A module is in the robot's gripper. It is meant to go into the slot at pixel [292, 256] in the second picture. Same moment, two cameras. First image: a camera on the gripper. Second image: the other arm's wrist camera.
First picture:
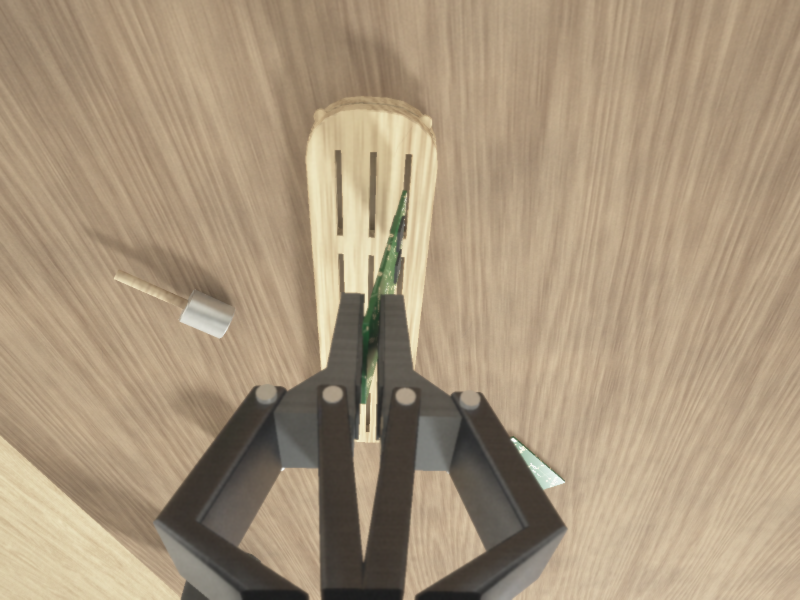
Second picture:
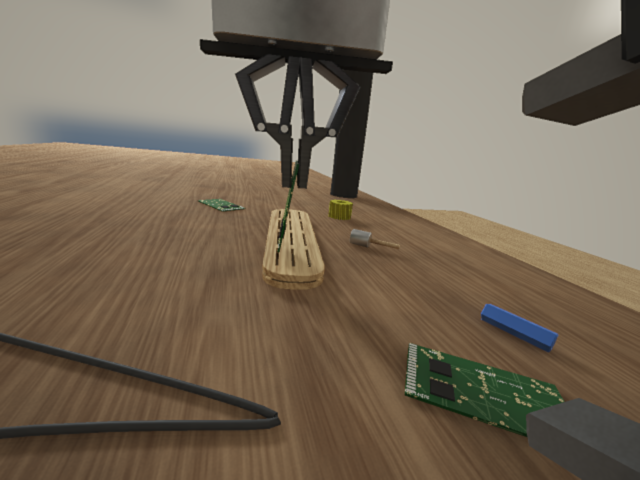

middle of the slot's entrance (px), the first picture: (372, 197)
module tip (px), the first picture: (401, 231)
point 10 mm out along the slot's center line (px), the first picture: (370, 213)
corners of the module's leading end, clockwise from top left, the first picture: (402, 189), (407, 190), (400, 268), (396, 267)
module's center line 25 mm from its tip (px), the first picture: (389, 274)
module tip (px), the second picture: (279, 244)
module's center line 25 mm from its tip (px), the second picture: (285, 214)
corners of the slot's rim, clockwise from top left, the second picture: (290, 248), (293, 248), (295, 266), (292, 266)
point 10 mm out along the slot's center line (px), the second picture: (293, 244)
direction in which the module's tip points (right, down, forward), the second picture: [-0.24, 0.92, 0.29]
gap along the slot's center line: 6 mm
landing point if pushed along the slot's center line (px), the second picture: (278, 251)
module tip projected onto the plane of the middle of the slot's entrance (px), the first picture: (401, 221)
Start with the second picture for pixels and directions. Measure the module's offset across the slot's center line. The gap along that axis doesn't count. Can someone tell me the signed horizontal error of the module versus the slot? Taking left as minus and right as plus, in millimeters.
-12 mm
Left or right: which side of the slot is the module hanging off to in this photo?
left
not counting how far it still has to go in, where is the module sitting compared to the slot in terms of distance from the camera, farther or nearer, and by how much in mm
farther, 10 mm
